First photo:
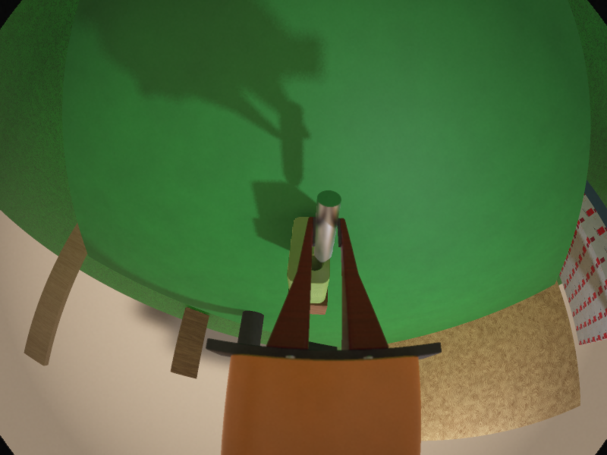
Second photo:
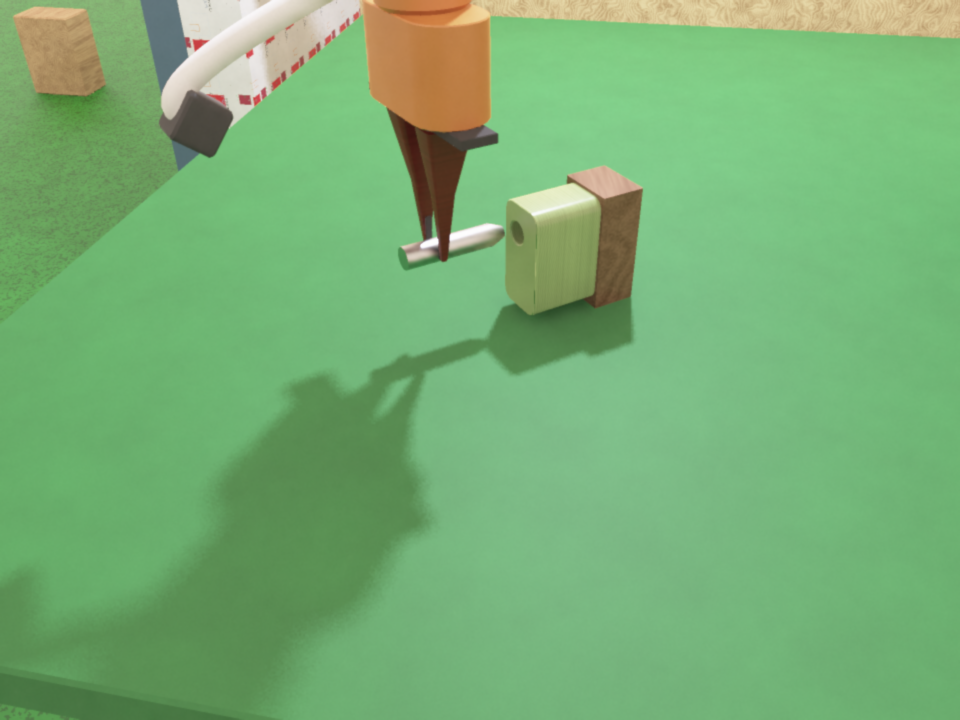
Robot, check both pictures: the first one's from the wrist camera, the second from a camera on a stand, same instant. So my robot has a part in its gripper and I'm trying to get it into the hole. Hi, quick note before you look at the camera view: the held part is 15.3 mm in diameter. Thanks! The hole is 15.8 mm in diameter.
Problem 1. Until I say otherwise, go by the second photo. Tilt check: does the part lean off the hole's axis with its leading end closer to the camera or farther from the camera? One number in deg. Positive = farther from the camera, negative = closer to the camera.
0.0
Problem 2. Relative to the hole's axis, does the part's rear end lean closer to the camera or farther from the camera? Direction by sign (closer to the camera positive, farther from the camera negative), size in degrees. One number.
0.0
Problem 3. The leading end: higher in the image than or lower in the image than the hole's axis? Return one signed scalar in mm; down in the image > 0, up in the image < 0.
-3.5
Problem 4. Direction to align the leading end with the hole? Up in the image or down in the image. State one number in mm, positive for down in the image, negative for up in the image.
3.5
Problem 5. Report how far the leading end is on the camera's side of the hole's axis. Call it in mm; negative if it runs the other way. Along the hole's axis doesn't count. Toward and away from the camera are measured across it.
-5.6
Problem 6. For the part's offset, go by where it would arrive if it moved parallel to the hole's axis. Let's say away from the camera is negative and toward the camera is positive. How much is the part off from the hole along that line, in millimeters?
-5.6 mm
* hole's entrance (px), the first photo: [314, 262]
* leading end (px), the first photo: [322, 258]
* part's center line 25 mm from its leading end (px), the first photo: [324, 241]
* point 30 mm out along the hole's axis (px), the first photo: [315, 243]
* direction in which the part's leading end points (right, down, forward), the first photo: [0.00, 0.61, 0.79]
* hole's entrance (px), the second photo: [516, 233]
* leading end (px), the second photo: [501, 231]
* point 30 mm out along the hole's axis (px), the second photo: [476, 244]
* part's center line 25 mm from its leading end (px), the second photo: [468, 240]
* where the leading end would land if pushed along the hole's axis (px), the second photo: [511, 229]
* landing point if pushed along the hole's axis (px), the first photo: [321, 262]
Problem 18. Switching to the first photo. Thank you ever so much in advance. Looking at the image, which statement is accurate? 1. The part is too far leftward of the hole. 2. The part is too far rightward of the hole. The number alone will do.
2
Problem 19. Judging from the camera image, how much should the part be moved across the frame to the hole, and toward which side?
6.6 mm toward the left
